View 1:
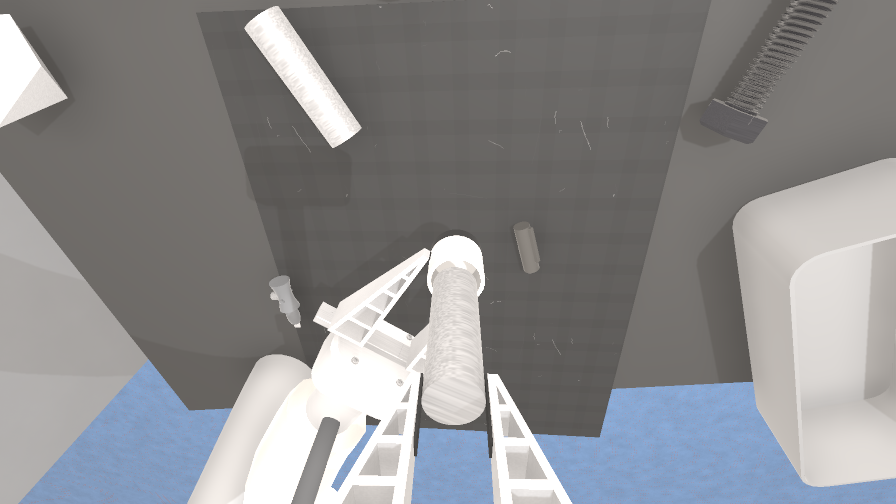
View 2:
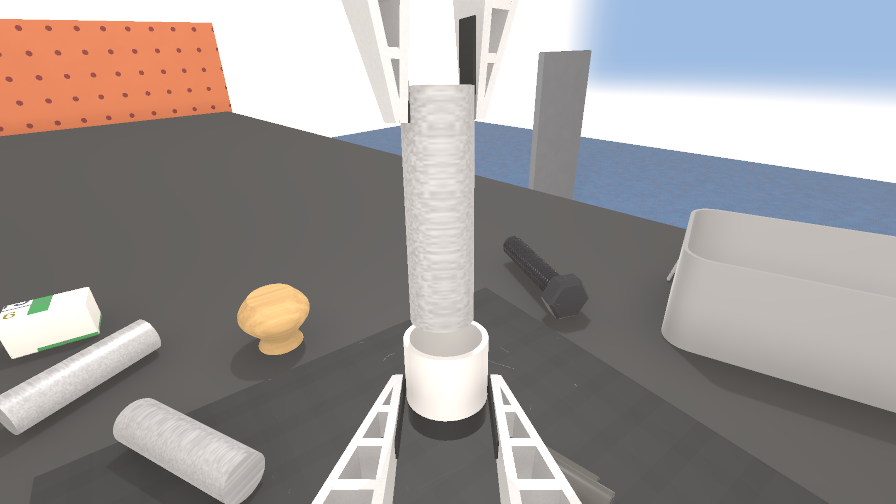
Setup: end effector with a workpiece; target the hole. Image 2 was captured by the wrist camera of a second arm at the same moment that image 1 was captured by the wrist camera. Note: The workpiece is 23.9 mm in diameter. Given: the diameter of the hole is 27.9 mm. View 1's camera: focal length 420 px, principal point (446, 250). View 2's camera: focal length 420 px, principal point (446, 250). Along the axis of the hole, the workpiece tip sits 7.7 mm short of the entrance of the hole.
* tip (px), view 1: (454, 286)
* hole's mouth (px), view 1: (455, 281)
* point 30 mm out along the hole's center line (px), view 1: (455, 312)
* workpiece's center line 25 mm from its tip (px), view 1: (454, 313)
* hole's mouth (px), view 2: (445, 336)
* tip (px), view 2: (442, 316)
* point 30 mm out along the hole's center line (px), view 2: (444, 263)
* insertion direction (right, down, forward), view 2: [0.01, 0.94, 0.33]
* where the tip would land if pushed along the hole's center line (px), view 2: (442, 334)
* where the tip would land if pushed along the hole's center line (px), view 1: (455, 278)
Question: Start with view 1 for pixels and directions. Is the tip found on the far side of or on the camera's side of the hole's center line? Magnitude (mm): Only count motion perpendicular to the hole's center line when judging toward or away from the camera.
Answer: 2 mm to the camera's side
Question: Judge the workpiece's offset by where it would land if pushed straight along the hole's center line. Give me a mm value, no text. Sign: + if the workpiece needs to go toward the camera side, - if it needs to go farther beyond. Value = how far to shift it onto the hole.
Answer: -2
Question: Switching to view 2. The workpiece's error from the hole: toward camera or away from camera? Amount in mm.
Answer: Away from camera, 1 mm.
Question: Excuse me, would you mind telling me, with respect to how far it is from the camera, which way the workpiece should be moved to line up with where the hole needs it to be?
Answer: Nearer the camera
